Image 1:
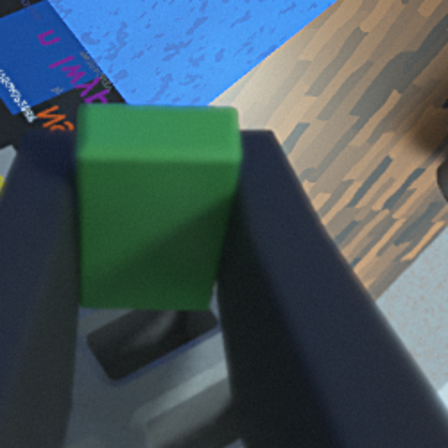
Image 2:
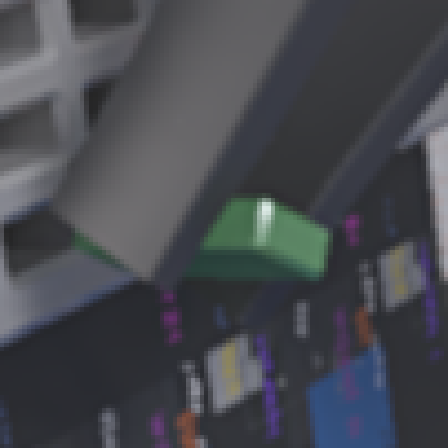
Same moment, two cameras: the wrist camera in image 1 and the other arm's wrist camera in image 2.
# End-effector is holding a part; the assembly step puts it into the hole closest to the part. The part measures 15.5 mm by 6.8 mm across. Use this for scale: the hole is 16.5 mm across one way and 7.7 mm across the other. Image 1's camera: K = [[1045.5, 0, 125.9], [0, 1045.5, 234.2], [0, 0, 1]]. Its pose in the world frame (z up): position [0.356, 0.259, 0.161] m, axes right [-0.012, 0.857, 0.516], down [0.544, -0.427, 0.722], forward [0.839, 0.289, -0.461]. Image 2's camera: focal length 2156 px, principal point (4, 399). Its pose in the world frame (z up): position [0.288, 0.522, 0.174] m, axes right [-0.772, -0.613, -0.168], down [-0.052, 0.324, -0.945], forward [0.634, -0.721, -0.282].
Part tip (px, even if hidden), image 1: (144, 288)
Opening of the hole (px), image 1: (152, 325)
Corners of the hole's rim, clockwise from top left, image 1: (81, 331), (190, 274), (222, 319), (112, 379)
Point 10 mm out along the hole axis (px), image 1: (155, 285)
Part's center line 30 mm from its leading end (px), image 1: (158, 130)
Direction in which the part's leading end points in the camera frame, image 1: [-0.03, 0.55, 0.84]
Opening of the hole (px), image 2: (45, 237)
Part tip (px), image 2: (107, 239)
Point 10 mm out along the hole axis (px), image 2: (103, 238)
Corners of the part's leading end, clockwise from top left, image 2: (79, 207), (140, 234), (133, 271), (72, 244)
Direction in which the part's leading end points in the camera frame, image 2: [-0.76, -0.05, 0.65]
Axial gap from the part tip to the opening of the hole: 9.6 mm
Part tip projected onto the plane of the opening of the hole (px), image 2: (51, 239)
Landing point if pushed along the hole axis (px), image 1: (142, 326)

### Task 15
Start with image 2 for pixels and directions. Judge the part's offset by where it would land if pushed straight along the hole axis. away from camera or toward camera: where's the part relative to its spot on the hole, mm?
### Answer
away from camera, 1.3 mm

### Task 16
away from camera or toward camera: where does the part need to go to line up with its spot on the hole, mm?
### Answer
toward camera, 1.3 mm

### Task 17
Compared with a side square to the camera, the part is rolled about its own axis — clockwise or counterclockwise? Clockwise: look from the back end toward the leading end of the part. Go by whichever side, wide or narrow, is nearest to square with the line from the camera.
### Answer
Clockwise

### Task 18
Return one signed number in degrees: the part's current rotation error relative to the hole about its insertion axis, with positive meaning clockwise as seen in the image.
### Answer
31.0

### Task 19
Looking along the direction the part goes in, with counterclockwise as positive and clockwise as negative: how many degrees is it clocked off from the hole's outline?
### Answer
-31.0°

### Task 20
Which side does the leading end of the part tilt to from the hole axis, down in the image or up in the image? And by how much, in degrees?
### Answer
Down, 0.2°
